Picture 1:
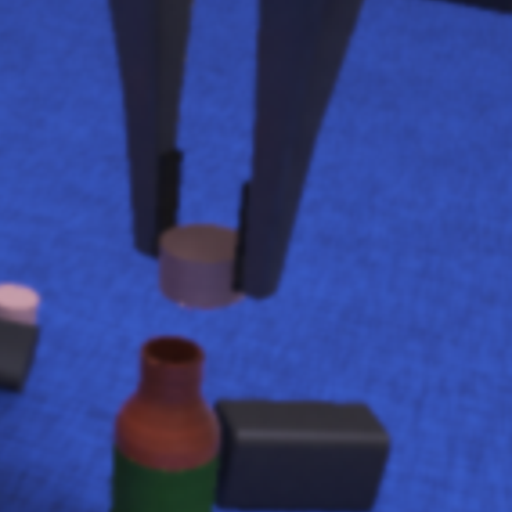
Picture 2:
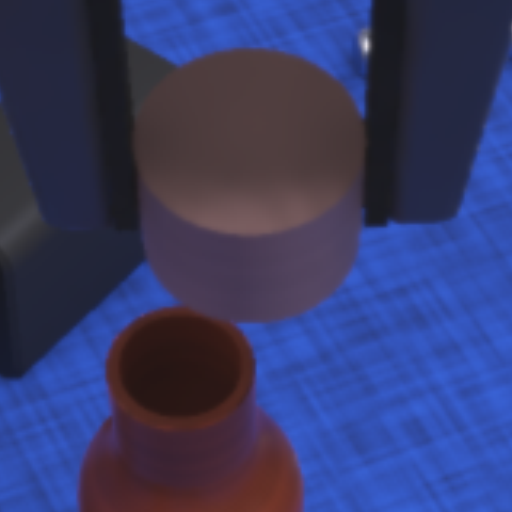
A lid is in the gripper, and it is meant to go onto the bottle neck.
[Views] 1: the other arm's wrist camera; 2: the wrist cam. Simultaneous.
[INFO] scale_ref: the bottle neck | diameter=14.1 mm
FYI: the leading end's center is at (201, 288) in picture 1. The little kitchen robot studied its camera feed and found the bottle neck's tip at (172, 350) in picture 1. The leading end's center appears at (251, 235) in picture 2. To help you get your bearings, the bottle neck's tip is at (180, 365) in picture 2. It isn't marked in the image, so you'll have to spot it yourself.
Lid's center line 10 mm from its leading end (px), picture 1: (204, 246)
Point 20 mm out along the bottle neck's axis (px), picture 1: (178, 269)
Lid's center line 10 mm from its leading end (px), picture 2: (249, 148)
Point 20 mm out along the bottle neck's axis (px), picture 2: (168, 212)
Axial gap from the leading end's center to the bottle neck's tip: 18.1 mm
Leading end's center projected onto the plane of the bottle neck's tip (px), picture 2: (254, 371)
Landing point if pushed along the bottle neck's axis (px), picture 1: (195, 363)
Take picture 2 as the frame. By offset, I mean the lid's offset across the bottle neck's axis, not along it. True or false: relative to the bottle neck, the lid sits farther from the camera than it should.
False
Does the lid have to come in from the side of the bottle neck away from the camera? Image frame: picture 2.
No
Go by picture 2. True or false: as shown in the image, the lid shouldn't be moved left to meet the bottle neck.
False
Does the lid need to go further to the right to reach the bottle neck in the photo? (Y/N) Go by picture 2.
N
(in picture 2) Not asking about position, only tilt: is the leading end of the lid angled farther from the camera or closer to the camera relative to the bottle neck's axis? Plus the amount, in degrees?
Farther, 1.4 degrees
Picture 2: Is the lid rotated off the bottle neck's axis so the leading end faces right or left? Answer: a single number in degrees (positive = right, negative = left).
0.2
